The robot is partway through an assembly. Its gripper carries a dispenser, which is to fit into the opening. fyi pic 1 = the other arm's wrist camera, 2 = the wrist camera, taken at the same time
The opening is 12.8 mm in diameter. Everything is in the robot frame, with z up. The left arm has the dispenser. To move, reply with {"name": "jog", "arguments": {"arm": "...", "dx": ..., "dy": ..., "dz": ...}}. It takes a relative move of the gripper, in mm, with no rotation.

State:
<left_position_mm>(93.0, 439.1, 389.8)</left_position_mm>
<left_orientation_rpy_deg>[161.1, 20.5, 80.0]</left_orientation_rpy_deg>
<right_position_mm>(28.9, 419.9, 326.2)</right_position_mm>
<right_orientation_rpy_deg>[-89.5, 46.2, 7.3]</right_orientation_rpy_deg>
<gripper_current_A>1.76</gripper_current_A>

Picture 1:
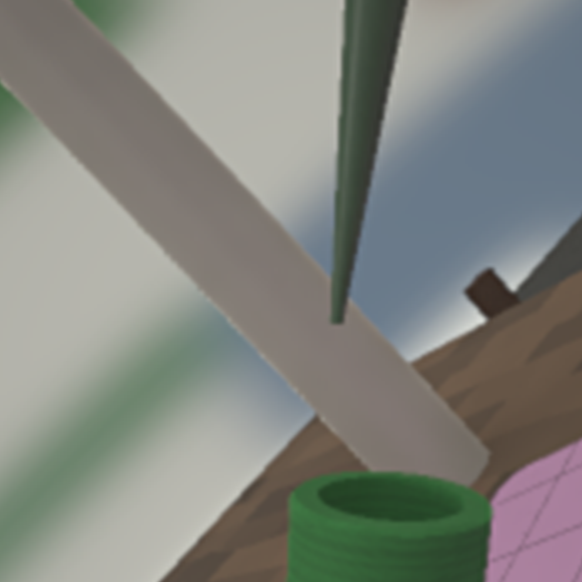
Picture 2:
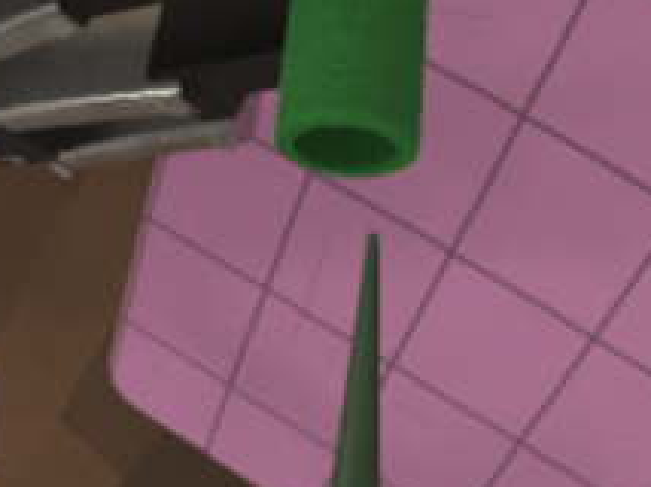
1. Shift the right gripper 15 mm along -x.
{"name": "jog", "arguments": {"arm": "right", "dx": -15.0, "dy": 0.0, "dz": 0.0}}
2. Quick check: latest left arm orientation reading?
[161.1, 20.5, 80.0]
